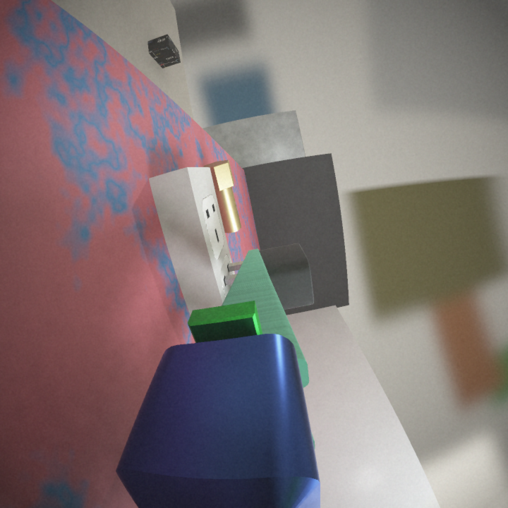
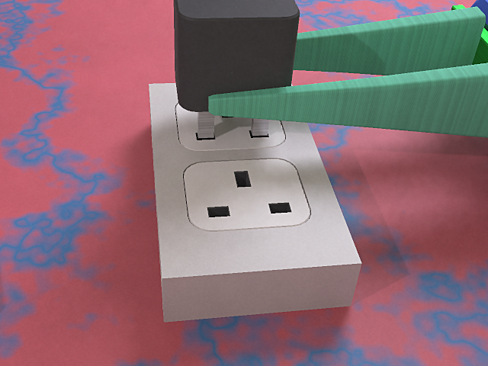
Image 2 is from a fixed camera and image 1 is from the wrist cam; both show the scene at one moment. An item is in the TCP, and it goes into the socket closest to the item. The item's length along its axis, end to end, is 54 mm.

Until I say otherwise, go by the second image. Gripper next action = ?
It's lined up and straight, so push it straight in.
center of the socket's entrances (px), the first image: (230, 286)
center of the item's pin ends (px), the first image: (230, 285)
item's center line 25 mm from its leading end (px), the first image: (265, 279)
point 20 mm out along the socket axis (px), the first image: (257, 281)
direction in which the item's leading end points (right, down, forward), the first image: [-0.98, 0.19, 0.07]
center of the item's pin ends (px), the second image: (229, 121)
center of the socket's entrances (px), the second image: (229, 121)
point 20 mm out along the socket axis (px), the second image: (231, 80)
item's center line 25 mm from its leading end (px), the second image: (232, 68)
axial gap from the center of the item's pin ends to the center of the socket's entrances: 0.2 mm
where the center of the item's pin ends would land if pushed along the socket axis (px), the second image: (229, 121)
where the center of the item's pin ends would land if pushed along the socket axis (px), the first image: (229, 285)
